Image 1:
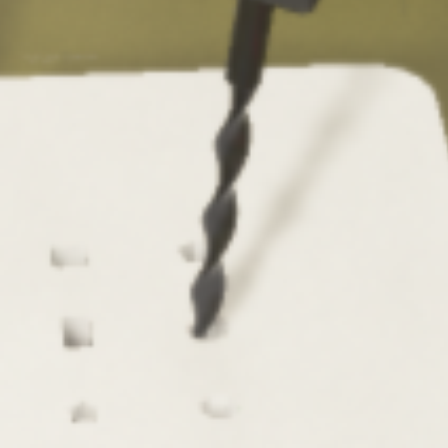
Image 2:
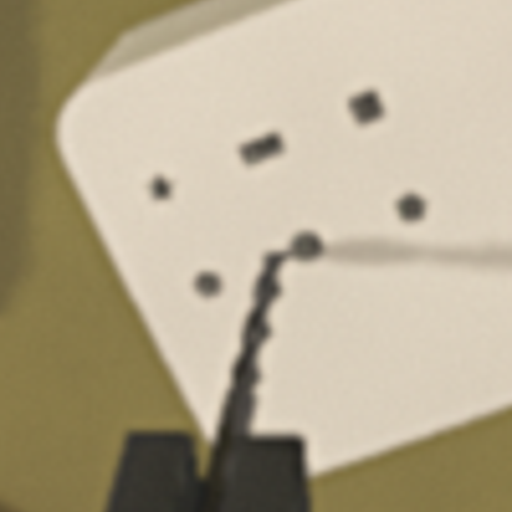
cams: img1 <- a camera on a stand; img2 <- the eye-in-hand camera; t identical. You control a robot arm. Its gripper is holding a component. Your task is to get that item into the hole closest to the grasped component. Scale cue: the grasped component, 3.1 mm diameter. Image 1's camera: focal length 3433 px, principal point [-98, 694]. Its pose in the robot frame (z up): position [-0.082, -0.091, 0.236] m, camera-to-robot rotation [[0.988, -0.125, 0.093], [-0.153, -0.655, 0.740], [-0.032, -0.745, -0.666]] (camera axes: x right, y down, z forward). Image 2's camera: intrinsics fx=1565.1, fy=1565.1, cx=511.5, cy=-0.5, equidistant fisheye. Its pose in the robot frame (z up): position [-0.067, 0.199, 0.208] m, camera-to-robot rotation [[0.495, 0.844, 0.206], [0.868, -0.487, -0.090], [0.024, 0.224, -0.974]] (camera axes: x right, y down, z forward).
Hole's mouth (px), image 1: [207, 327]
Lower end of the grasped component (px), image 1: [200, 329]
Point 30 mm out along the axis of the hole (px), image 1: [217, 33]
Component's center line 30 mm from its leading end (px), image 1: [249, 42]
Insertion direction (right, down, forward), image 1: [0.03, 0.75, 0.67]
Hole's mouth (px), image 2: [308, 247]
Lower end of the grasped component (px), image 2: [276, 256]
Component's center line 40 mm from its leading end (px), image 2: [219, 490]
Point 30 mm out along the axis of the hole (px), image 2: [274, 375]
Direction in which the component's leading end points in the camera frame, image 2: [-0.01, -0.33, 0.94]
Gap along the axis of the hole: 1.9 mm
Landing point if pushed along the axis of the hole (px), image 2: [278, 249]
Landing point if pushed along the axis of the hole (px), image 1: [200, 347]

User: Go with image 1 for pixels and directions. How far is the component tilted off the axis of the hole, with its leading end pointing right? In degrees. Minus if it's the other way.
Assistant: -6

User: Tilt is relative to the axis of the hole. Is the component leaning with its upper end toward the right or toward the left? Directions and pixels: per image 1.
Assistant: Its upper end is leaning toward the right.

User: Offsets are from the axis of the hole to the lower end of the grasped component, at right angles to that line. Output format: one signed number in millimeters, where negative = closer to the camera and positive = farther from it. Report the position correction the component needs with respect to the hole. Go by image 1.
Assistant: 3.1

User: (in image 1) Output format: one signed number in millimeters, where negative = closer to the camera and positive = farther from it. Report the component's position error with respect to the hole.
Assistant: -3.1

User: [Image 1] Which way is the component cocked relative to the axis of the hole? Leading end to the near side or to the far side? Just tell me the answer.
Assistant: Far side
